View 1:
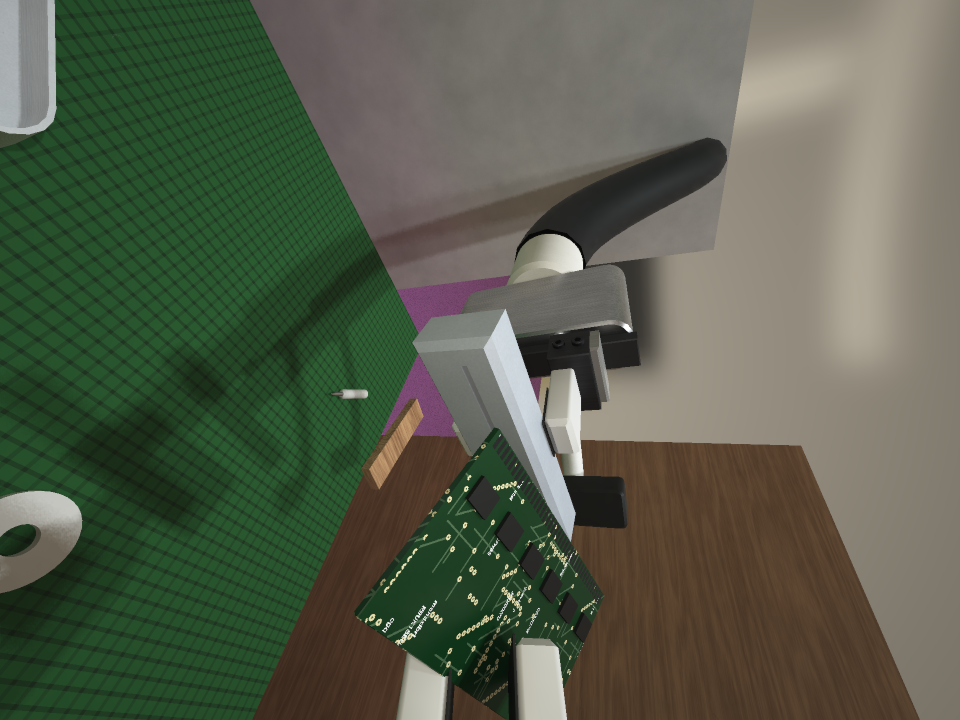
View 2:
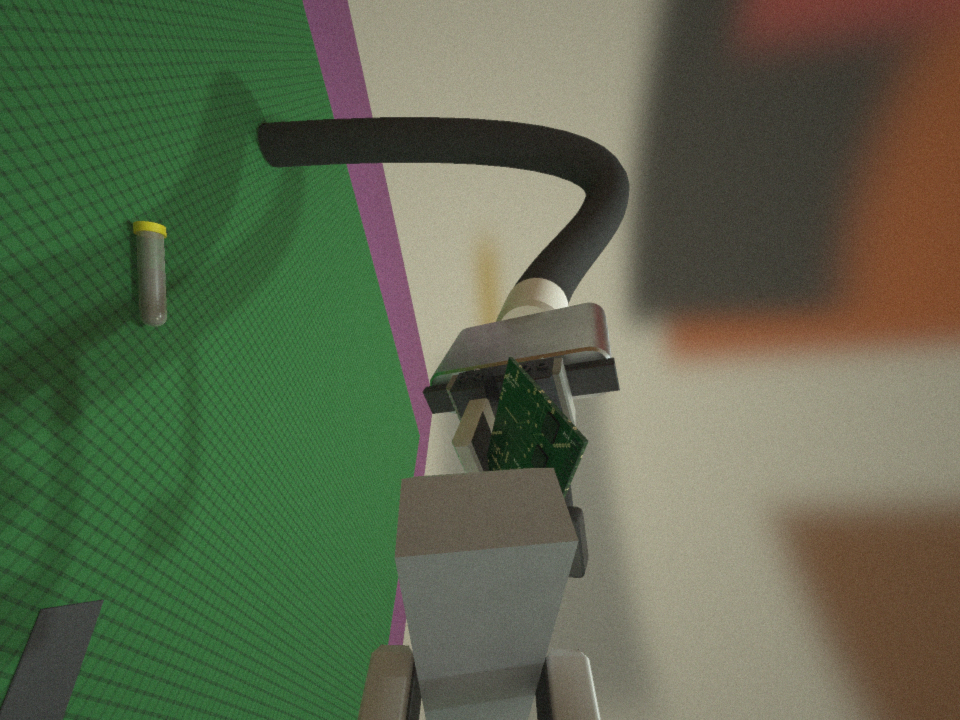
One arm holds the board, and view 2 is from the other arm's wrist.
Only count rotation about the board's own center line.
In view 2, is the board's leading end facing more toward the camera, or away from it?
toward
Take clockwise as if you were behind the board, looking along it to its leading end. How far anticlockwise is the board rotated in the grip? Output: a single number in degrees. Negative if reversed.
33.4
